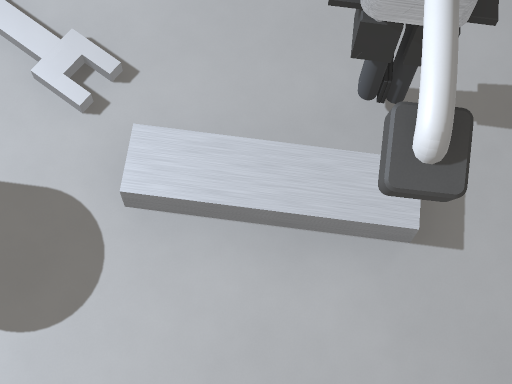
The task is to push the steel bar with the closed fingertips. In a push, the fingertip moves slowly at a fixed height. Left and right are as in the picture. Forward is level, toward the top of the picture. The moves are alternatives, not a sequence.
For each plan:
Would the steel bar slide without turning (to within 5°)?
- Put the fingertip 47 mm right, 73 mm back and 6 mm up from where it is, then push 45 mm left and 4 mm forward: Yes.
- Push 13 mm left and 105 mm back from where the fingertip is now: No.
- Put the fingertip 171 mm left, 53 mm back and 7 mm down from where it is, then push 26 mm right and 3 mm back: Yes.
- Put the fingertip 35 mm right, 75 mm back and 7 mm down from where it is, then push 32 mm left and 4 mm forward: Yes.
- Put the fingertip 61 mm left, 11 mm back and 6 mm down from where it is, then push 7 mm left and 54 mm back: Yes.
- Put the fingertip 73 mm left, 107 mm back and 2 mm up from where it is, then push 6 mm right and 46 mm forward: Yes.
